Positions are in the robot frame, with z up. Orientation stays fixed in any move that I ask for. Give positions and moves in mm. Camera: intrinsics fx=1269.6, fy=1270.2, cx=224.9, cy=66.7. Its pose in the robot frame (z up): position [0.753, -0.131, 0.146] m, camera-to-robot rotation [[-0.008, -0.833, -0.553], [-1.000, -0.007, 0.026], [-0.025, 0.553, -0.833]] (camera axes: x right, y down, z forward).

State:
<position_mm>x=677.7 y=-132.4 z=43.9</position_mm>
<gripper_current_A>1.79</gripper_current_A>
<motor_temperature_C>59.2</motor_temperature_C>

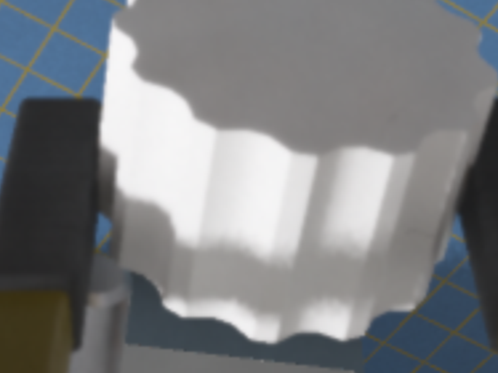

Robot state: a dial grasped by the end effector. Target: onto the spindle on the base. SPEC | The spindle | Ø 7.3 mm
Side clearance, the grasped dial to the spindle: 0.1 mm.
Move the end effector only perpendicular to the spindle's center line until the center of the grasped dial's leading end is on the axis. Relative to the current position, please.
x=2.4 y=15.9 z=4.5

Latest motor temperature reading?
59.2 C
